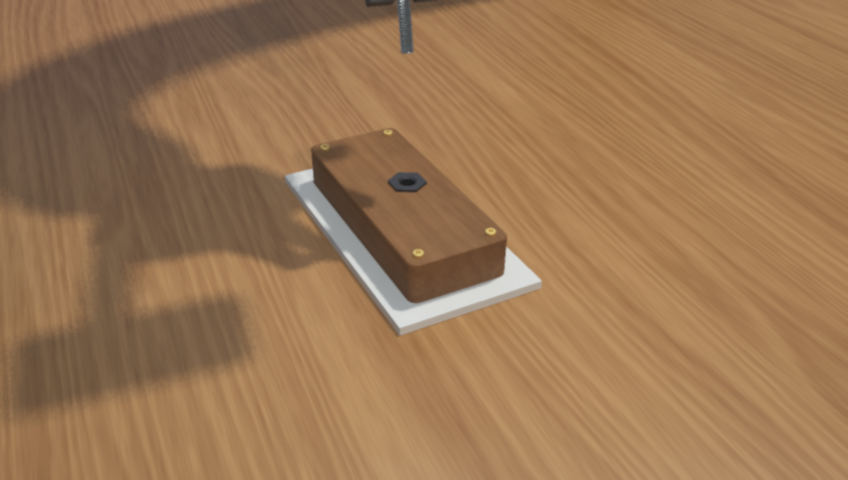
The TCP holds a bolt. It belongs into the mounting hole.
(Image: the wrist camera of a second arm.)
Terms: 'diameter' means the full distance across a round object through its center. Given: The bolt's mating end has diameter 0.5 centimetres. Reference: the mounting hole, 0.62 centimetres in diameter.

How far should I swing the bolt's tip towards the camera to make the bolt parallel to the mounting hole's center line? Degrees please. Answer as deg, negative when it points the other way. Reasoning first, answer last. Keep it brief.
Tip at (407, 52)
10 mm back along its center line: (405, 24)
If it were straight, that would be at (407, 25)
The difference has a component of 1.6 px farther from the camera
At about 1.01 px/mm, that's 1.6 / 1.01 = 1.6 mm
Its top leans asin(1.6 / 10) = 9° that way, so its tip points closer to the camera
Final answer: -9

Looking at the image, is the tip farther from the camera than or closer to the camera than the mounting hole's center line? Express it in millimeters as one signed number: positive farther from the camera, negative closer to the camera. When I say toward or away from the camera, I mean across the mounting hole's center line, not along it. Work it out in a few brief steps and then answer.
Tip at (407, 52), mounting hole at (407, 180)
Gap along the axis ≈ 54.5 mm
Pushed straight in, it lands at (407, 181)
Its miss has a component of 0.7 px closer to the camera
Scale that way ≈ 1.28 px/mm
Offset = 0.7 / 1.28 = 0.5 mm
Final answer: -0.5

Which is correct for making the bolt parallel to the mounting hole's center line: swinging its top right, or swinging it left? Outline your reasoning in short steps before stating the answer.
Tip at (407, 52)
10 mm back along its center line: (405, 24)
If it were straight, that would be at (407, 25)
The difference has a component of 1.9 px left
At about 2.8 px/mm, that's 1.9 / 2.8 = 0.7 mm
Its top leans asin(0.7 / 10) = 4° that way, so its tip points right
Final answer: Right

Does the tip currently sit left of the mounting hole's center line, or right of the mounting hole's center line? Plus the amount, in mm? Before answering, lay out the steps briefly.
Tip at (407, 52), mounting hole at (407, 180)
Gap along the axis ≈ 54.5 mm
Pushed straight in, it lands at (407, 181)
Its miss has a component of 0.6 px right
Scale that way ≈ 2.5 px/mm
Offset = 0.6 / 2.5 = 0.2 mm
Final answer: 0.2 mm right

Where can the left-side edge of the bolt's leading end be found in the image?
(400, 52)

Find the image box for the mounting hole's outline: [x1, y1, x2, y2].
[399, 177, 414, 184]

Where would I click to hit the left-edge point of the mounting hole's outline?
(399, 180)

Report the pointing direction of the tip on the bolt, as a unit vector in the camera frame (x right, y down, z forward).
[0.06, 0.90, 0.44]

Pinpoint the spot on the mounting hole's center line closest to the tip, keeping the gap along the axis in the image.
(406, 51)
